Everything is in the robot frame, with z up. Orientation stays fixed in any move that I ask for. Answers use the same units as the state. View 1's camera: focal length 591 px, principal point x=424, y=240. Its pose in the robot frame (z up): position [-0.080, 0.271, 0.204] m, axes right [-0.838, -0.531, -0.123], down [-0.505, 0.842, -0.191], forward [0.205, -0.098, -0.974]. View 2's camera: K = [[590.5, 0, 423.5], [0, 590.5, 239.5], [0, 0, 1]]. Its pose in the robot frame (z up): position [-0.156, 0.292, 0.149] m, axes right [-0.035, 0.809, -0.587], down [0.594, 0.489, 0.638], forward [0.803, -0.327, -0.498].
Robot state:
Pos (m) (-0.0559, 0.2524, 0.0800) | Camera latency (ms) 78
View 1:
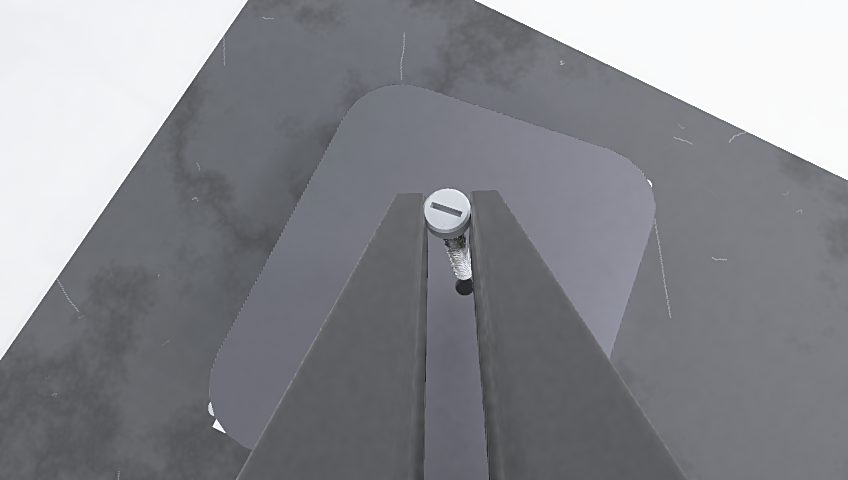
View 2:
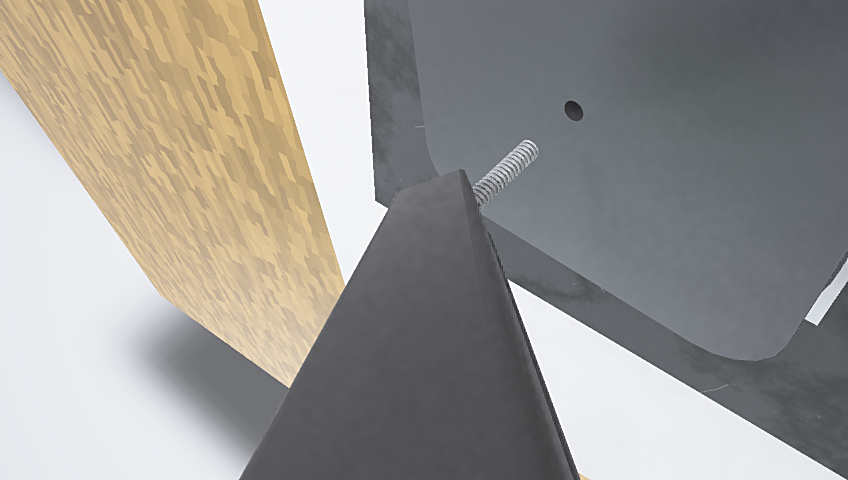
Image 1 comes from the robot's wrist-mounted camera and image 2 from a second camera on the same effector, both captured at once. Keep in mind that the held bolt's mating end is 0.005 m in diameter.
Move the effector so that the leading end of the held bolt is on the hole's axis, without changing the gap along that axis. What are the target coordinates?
(-0.0558, 0.2516, 0.0799)
